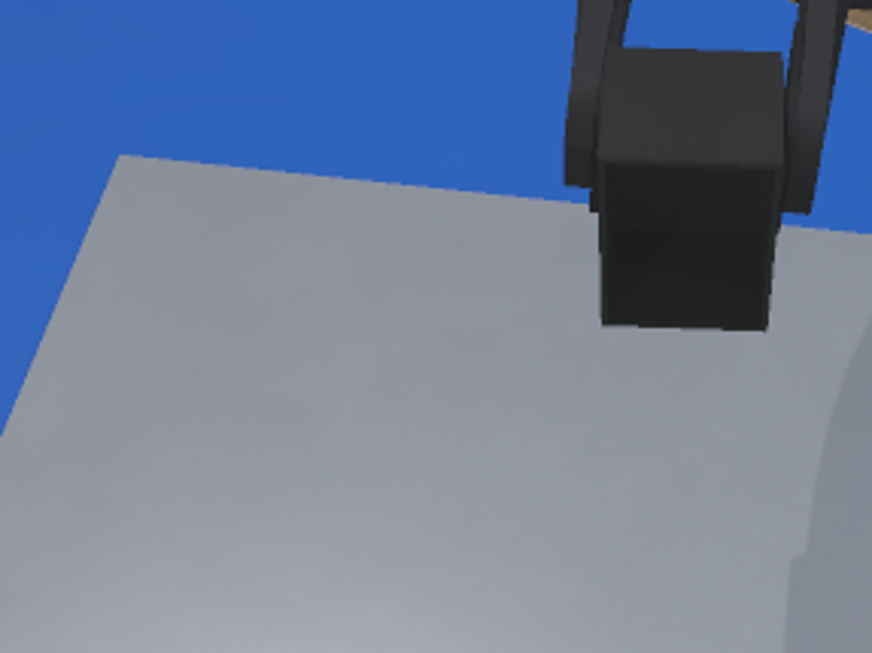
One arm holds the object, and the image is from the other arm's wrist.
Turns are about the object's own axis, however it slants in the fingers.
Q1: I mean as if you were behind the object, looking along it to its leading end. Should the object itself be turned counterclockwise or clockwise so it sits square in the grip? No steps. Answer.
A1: counterclockwise
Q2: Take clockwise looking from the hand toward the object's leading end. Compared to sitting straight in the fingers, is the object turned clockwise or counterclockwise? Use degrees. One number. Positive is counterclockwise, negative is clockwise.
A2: -3
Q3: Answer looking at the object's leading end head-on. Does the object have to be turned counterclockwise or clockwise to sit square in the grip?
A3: clockwise
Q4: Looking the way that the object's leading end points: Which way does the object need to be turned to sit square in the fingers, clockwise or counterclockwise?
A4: counterclockwise
